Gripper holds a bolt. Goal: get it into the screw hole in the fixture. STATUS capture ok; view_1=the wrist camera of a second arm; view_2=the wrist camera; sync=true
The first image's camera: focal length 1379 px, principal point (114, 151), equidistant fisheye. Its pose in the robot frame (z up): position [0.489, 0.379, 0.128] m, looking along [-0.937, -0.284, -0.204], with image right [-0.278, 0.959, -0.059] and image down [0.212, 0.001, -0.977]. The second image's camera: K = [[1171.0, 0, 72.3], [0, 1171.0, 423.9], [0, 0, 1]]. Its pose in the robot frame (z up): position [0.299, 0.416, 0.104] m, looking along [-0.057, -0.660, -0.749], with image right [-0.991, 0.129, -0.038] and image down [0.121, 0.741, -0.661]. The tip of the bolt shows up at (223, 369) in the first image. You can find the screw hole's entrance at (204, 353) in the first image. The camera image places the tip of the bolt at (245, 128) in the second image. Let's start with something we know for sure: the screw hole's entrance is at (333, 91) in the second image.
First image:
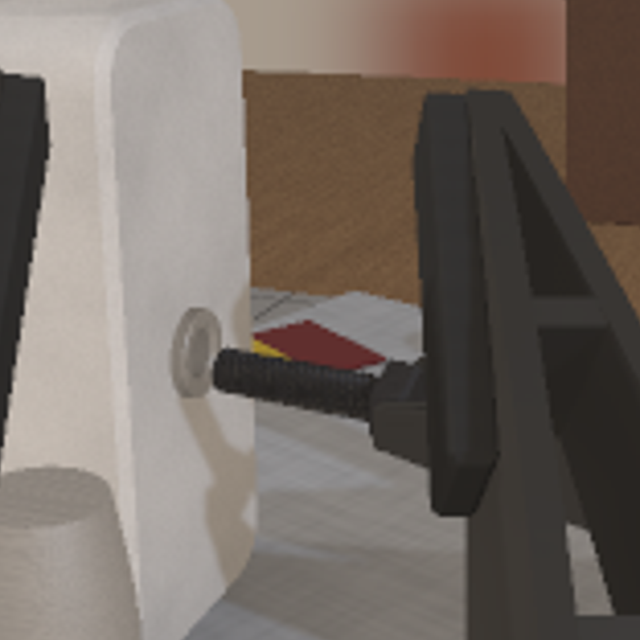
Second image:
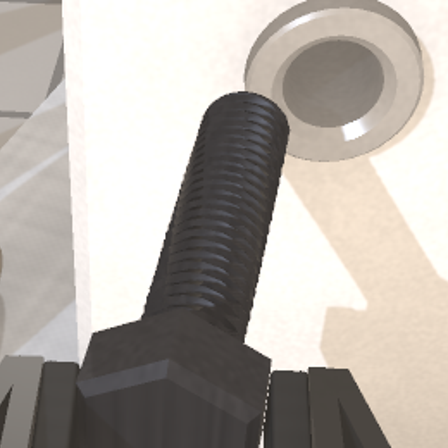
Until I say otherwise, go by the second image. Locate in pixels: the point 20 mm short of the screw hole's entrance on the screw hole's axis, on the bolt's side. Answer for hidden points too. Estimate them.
(347, 230)

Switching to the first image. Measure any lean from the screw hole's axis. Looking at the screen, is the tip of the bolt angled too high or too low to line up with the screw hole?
Too high

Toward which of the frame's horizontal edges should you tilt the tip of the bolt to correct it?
Toward the bottom edge

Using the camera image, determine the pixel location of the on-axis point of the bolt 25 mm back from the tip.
(353, 394)

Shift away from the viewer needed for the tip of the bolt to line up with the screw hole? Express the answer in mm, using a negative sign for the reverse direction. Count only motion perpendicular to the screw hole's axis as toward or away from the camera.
8

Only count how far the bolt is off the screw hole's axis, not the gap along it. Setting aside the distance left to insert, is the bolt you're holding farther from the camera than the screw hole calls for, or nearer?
Nearer

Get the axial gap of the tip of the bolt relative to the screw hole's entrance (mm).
7 mm

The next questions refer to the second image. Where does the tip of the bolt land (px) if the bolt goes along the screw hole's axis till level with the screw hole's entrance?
(244, 80)

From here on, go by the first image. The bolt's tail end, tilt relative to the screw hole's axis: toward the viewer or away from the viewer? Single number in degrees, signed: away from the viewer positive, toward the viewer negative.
-8

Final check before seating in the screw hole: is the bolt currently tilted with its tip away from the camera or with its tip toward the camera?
It is tilted with its tip 8° away from the camera.

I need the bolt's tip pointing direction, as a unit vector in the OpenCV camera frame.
[-0.79, -0.08, 0.61]

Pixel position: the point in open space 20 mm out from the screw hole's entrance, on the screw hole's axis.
(309, 366)

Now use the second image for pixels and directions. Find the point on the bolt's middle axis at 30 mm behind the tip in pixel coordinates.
(182, 369)

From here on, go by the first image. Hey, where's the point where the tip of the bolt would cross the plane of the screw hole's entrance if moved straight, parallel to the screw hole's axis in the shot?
(184, 364)

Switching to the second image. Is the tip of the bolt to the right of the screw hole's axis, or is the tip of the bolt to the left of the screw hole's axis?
left
